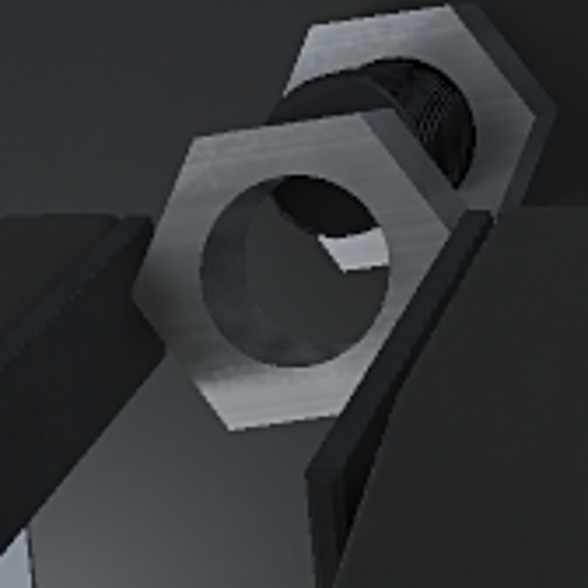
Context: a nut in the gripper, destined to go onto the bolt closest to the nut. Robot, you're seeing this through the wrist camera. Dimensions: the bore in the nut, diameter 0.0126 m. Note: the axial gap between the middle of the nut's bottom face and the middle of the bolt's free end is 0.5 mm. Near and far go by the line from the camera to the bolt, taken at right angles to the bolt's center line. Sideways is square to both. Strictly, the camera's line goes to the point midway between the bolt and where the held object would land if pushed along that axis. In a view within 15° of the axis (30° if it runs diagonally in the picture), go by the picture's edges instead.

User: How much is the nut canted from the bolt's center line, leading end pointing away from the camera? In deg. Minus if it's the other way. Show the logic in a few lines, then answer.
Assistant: Leading end at (332, 254)
10 mm back along its center line: (295, 270)
If it were straight, that would be at (290, 273)
The difference has a component of 5.9 px closer to the camera
At about 14.96 px/mm, that's 5.9 / 14.96 = 0.4 mm
Its tail end leans asin(0.4 / 10) = 2° that way, so its leading end points farther from the camera
=> 2

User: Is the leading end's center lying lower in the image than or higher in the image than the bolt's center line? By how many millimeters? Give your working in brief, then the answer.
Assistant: Leading end at (332, 254), bolt at (336, 155)
Gap along the axis ≈ 0.5 mm
Pushed straight on, it lands at (335, 253)
Its miss has a component of 91.7 px down in the image
Scale that way ≈ 14.15 px/mm
Offset = 91.7 / 14.15 = 6.5 mm
=> lower, 6.5 mm

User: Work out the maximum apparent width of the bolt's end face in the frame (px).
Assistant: 163 px

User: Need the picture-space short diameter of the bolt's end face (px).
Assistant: 158 px

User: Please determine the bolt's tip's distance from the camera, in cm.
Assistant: 16.8 cm

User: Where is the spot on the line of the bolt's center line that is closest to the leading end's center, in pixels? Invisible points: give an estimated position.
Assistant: (334, 156)
